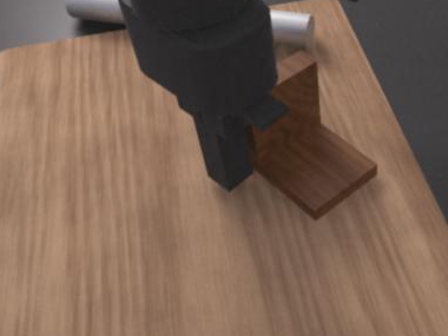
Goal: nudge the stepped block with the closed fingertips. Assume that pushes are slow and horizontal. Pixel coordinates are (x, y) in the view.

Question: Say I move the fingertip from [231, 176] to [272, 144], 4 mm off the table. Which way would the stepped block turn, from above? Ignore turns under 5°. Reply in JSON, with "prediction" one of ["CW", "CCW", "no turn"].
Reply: {"prediction": "CW"}
